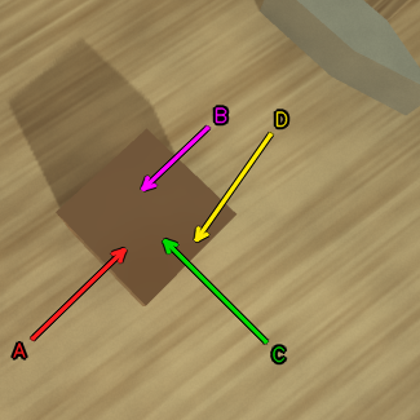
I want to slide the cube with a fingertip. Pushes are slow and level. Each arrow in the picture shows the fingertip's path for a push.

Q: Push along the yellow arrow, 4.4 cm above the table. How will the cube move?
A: It slides, and turns clockwise by about 30° (seen from above).
